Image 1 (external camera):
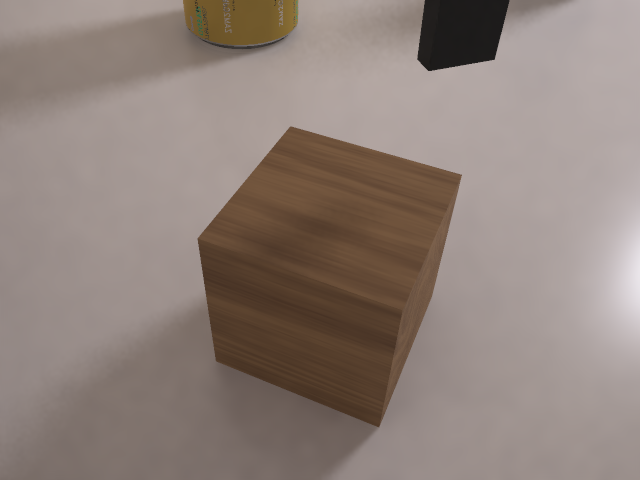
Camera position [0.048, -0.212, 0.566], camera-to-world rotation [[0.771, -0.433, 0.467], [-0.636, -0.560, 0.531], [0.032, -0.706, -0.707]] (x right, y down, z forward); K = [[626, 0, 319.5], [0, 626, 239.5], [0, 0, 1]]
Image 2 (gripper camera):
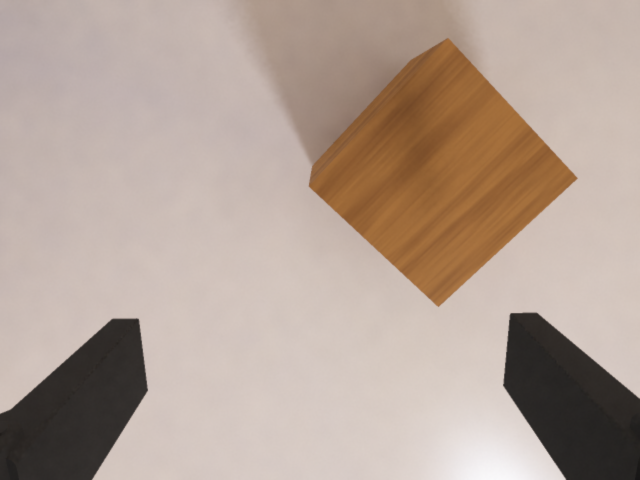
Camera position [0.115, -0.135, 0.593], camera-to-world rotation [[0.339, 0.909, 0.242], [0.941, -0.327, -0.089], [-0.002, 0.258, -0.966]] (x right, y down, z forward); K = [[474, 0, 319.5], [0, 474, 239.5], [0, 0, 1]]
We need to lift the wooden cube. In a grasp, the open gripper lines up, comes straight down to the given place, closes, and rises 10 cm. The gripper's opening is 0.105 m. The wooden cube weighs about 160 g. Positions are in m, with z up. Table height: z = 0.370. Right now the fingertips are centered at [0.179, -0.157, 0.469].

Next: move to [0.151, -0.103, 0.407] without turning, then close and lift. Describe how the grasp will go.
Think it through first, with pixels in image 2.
Open fingertips: [295, 176] and [564, 171]
Their height above the table: 0.037 m
Way in: clear.
The fingers overlap it by 0.026 m from their tips.
Width at the pads: 0.089 m
Once gripped, the pads press on it head-on.
Weight: about 160 g
Center of mass: [423, 171], 0.001 m horizontally from the middle of where it's gripped
The pads can hold that.
Answer: It's held firmly, and lifts cleanly.

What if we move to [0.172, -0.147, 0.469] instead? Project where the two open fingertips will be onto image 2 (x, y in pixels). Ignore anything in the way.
[165, 324] and [535, 319]

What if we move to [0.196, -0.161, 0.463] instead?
[163, 399] and [501, 394]

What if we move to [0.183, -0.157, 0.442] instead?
[176, 327] and [479, 323]

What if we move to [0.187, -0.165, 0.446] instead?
[155, 352] and [462, 348]
